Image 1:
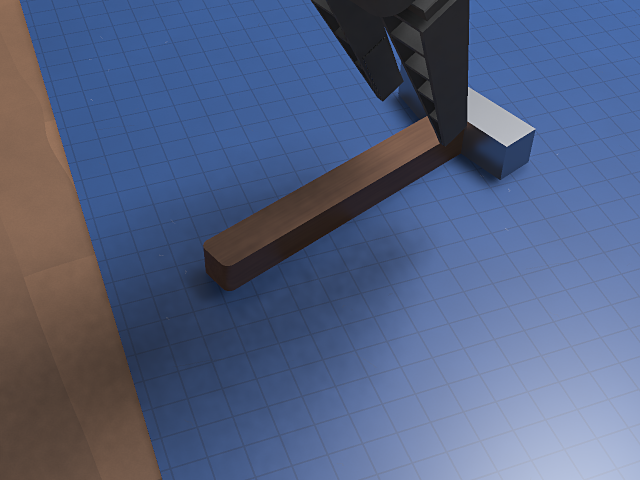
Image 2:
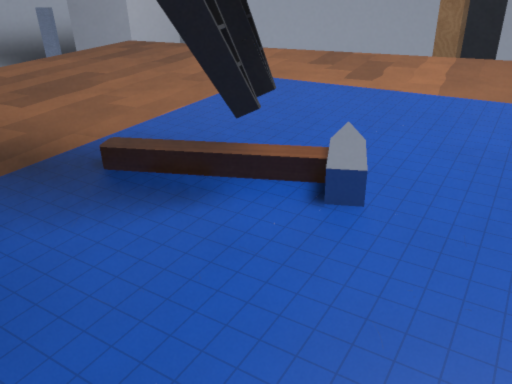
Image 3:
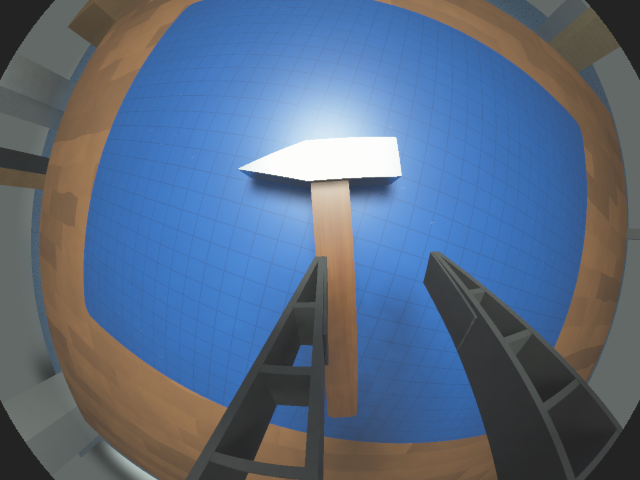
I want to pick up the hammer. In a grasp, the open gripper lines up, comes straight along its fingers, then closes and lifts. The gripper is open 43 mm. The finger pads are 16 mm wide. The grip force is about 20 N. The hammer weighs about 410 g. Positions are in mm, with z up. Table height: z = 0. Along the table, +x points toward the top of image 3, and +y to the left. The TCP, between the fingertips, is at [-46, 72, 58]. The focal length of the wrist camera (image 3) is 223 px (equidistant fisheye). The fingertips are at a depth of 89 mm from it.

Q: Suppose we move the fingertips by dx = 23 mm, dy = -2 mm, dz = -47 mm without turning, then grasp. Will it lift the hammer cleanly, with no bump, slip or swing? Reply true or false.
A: false

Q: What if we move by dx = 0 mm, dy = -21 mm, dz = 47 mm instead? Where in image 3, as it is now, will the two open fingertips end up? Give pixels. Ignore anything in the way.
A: [422, 310] and [541, 287]

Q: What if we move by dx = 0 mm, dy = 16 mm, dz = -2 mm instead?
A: [290, 271] and [391, 268]

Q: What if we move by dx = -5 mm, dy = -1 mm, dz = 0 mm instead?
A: [329, 283] and [427, 278]

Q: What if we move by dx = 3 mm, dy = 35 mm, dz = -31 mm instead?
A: [265, 257] and [342, 255]

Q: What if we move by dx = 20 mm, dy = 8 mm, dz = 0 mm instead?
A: [307, 223] and [410, 220]

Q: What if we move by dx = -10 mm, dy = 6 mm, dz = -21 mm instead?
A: [316, 283] and [398, 280]

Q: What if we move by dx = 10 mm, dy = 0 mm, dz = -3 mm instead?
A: [327, 247] and [425, 243]
